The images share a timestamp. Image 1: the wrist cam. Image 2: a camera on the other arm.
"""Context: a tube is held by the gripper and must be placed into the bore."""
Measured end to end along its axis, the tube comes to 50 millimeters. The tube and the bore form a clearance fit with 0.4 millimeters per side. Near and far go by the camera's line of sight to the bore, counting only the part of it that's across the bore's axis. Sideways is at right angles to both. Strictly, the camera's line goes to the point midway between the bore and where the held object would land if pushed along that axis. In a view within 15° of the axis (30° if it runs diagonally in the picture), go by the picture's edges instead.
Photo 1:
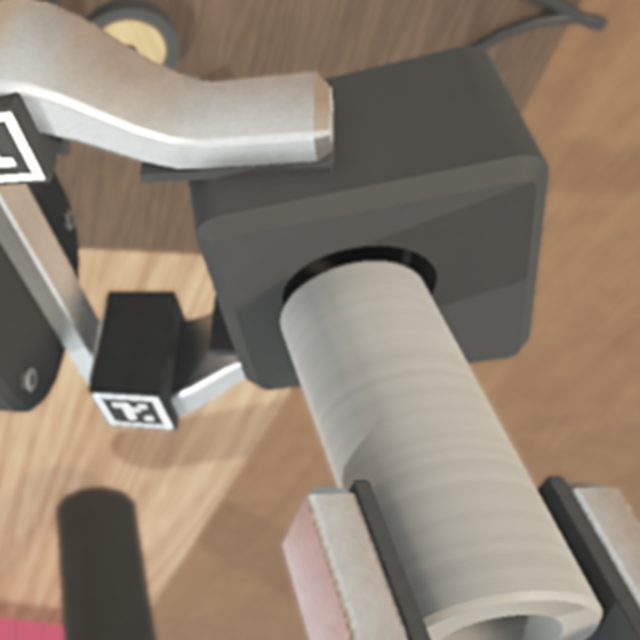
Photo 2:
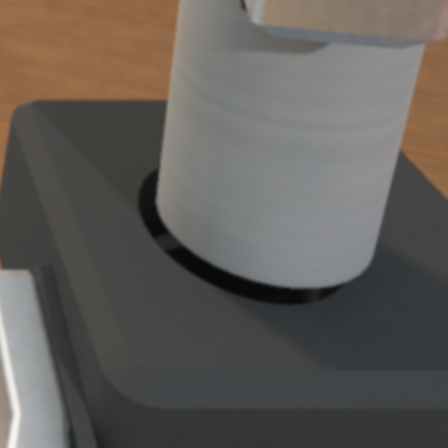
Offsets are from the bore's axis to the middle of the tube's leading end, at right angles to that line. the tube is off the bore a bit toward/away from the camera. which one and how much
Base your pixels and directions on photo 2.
toward, 1 mm
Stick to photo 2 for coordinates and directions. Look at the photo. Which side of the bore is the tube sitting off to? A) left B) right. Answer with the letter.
B
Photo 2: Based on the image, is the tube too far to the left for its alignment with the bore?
No
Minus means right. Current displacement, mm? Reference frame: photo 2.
-2 mm
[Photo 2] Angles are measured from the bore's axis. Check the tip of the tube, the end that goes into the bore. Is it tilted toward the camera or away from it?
Toward the camera
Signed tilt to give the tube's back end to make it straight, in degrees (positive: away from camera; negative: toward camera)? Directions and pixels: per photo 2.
-3°
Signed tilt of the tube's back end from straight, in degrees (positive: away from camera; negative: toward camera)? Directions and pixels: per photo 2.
+3°
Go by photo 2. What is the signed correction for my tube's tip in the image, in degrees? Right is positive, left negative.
-7°
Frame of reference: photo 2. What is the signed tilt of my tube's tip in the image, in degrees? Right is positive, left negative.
7°
